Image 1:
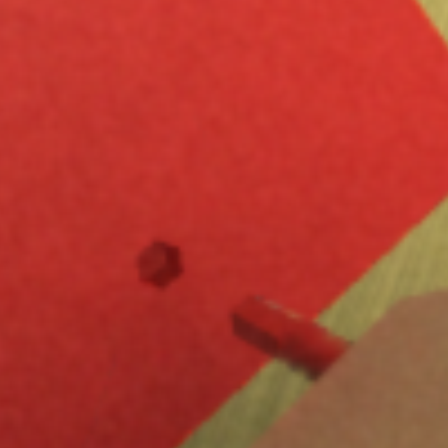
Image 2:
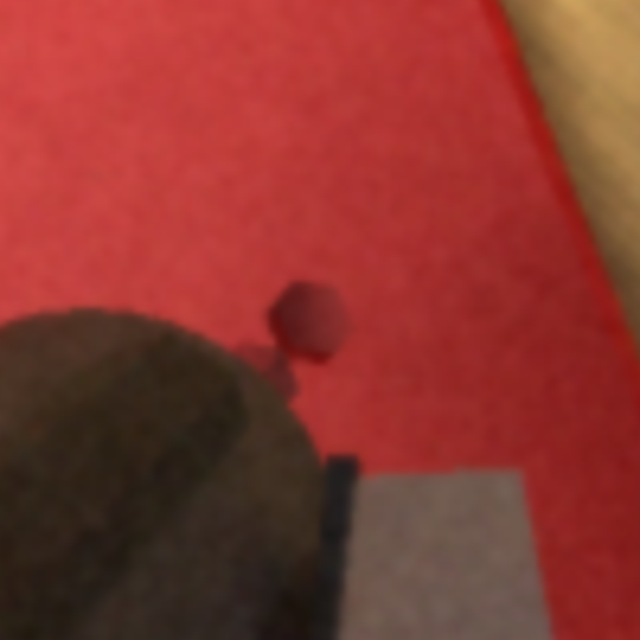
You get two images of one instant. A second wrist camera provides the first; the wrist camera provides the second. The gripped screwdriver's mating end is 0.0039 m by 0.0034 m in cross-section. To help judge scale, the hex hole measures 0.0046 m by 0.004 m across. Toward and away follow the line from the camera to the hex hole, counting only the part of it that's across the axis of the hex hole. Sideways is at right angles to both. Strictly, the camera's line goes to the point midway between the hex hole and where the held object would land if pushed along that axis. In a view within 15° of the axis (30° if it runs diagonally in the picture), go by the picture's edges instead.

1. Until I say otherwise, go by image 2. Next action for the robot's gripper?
It's lined up and straight, so push it straight in.
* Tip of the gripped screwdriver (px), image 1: (251, 317)
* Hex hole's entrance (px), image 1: (159, 264)
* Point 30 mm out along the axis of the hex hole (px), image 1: (292, 339)
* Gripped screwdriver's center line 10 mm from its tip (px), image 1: (302, 345)
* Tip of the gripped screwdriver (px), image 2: (256, 382)
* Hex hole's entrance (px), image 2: (309, 322)
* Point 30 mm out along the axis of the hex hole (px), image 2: (225, 414)
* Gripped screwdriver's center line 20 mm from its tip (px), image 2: (187, 459)
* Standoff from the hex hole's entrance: 21 mm
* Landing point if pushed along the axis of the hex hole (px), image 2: (312, 321)
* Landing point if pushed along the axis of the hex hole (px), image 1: (161, 266)
